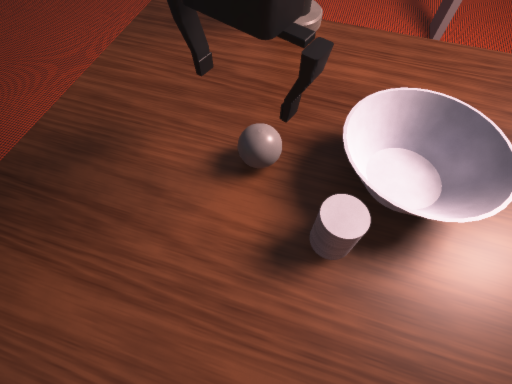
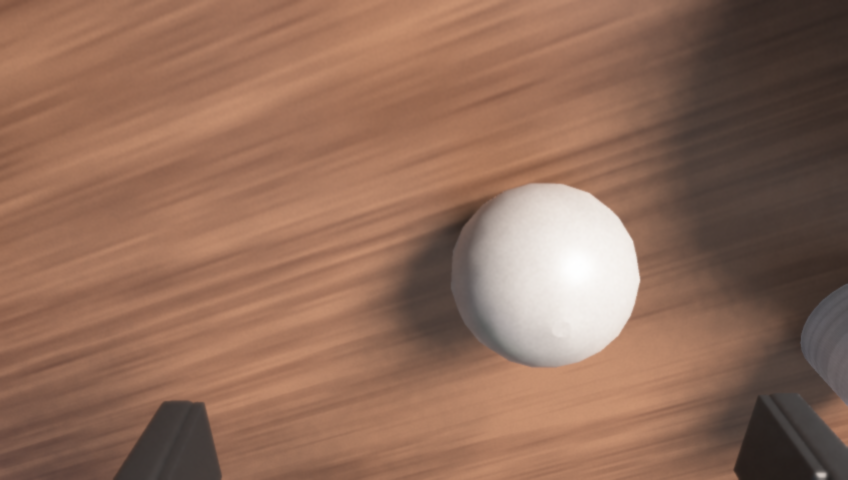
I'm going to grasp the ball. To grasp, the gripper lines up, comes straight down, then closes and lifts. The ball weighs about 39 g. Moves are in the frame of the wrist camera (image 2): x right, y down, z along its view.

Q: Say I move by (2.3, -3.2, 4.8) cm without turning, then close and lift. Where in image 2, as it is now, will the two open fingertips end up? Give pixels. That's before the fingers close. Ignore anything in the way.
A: (367, 254) and (732, 250)

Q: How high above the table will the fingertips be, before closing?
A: 2.9 cm

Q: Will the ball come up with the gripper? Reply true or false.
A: true

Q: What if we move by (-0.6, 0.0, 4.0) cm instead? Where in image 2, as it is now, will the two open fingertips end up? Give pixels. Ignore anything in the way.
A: (248, 384) and (632, 379)

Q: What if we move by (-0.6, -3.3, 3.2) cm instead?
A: (237, 250) and (642, 245)

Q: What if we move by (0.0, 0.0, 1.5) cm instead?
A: (240, 414) and (704, 408)
